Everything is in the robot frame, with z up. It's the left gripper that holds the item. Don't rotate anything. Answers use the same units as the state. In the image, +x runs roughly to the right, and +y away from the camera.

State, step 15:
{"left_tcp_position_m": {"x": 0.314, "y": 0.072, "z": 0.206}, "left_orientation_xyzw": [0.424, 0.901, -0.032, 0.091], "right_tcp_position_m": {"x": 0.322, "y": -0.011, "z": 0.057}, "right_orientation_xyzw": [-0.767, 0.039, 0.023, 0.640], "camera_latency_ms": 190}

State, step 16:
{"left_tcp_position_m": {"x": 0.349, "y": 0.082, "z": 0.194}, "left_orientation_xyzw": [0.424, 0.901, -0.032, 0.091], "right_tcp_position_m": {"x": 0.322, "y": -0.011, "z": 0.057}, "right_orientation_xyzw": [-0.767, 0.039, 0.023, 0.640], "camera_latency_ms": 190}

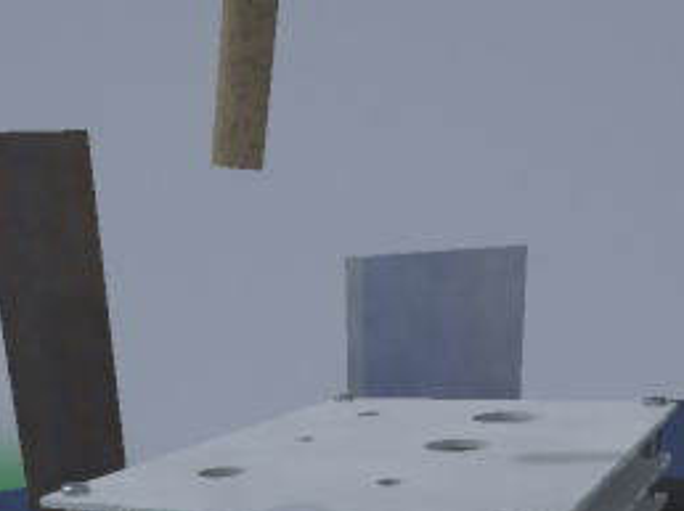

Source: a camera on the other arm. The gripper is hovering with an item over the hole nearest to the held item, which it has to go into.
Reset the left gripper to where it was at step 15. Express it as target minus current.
{"x": -0.035, "y": -0.010, "z": 0.012}
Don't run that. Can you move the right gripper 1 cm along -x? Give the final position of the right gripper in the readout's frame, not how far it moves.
{"x": 0.312, "y": -0.011, "z": 0.057}
